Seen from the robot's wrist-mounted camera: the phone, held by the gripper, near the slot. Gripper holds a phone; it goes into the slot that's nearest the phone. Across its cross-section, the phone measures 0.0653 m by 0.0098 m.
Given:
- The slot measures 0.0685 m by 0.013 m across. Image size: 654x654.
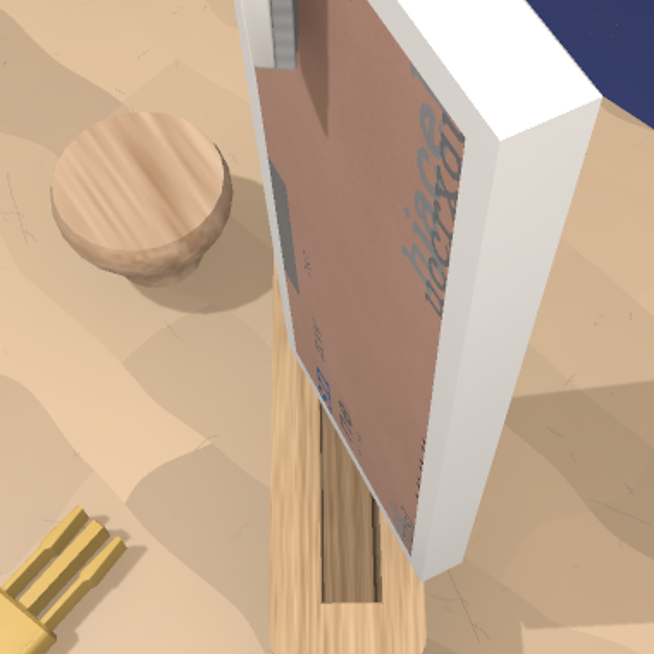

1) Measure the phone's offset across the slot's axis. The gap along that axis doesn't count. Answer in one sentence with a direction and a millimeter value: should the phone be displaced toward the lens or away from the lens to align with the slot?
It should be displaced 0.7 mm toward the lens.
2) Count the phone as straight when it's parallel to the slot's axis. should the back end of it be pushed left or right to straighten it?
right
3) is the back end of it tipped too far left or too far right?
left
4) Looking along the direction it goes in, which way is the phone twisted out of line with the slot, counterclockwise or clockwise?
It's twisted 26° counterclockwise out of line.
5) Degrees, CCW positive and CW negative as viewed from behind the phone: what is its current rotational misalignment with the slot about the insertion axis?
26°
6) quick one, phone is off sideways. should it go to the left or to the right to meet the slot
to the left
